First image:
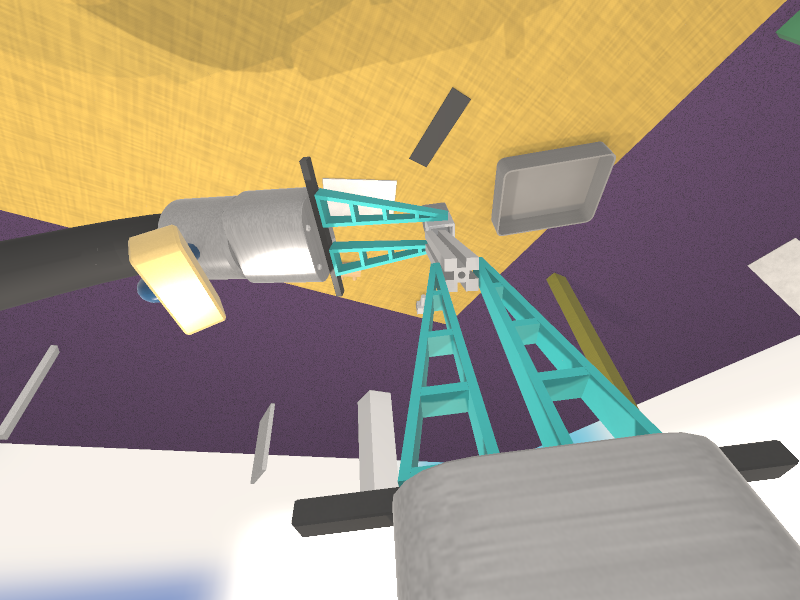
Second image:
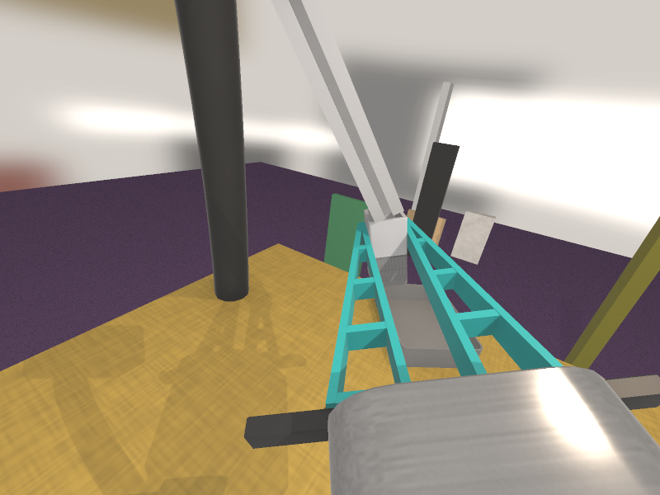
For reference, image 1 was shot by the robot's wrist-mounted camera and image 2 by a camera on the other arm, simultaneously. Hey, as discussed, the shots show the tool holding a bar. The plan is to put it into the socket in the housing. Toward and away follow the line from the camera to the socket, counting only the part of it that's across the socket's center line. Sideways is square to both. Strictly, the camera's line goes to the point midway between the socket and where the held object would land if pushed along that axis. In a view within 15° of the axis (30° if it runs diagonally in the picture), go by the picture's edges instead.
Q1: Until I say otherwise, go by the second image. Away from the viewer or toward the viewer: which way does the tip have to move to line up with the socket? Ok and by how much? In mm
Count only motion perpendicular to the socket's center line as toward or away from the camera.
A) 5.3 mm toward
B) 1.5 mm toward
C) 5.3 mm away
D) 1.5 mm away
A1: C

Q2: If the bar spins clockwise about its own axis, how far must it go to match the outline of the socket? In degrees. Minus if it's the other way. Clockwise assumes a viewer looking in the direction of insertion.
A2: -4

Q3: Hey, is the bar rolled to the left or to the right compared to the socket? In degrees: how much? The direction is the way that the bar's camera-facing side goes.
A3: Left, 4°

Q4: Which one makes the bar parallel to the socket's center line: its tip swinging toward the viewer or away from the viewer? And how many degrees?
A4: Toward, 5°

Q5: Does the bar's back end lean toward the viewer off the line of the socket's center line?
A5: Yes

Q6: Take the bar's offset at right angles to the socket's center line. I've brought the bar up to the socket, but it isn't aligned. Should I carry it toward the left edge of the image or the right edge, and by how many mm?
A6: The left edge, 1.5 mm

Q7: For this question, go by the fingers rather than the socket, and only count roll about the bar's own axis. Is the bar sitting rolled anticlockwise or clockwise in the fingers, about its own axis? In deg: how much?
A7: Clockwise, 4°
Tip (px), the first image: (435, 240)
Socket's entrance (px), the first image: (442, 237)
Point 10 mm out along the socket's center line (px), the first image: (444, 243)
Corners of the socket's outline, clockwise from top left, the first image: (431, 228), (452, 226), (452, 245), (432, 247)
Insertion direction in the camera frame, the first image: [-0.07, -0.61, 0.79]
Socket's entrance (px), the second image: (384, 213)
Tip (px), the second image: (387, 211)
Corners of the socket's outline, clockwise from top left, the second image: (367, 210), (395, 206), (402, 216), (372, 220)
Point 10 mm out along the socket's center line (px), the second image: (383, 195)
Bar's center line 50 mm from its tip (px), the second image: (345, 115)
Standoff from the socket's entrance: 3.1 mm
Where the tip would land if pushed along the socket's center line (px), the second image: (387, 216)
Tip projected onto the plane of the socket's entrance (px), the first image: (434, 238)

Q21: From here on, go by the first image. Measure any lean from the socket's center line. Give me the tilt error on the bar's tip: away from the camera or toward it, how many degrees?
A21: Away from the camera, 20°

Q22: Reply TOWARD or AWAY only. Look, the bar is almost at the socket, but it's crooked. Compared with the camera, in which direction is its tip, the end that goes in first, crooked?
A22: AWAY
